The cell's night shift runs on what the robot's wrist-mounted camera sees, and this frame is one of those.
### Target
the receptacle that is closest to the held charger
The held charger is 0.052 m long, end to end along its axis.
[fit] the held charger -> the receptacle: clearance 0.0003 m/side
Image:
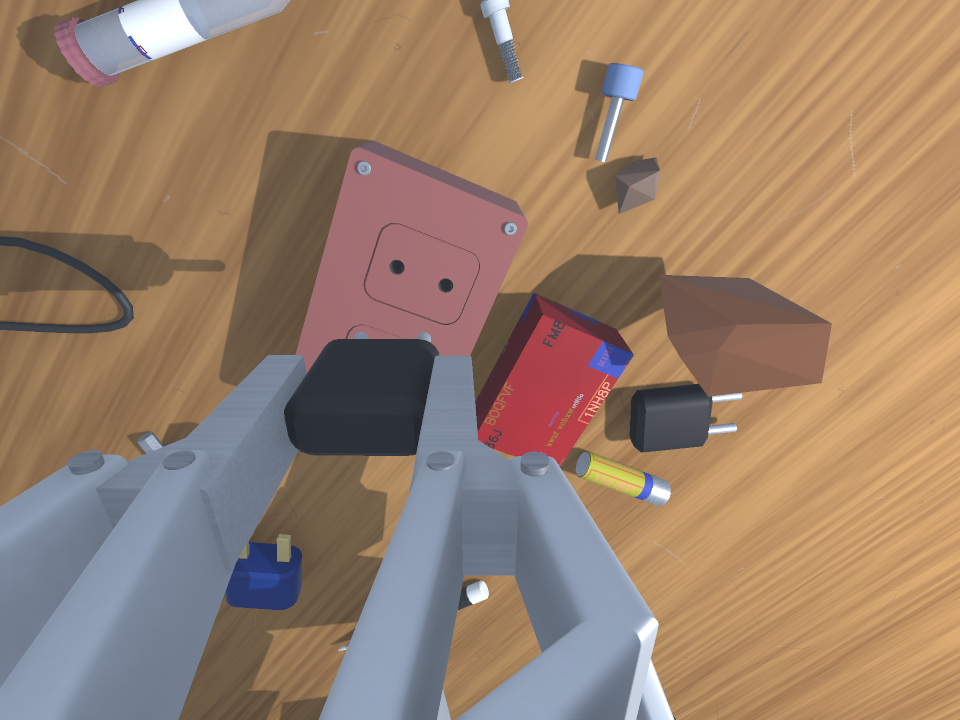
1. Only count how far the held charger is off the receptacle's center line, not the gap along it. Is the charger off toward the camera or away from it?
away
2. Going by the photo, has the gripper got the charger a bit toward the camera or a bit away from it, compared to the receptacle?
A bit away from the camera, 7.4 mm.
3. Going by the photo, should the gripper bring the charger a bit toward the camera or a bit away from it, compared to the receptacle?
A bit toward the camera, 7.4 mm.
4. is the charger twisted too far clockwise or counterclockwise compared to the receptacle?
counterclockwise
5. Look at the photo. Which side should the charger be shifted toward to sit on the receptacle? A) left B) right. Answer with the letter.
B
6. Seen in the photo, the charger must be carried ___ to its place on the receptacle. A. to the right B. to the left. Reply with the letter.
A
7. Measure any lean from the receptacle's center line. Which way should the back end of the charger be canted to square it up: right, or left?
It should be canted right.
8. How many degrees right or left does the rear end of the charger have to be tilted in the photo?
3° right.
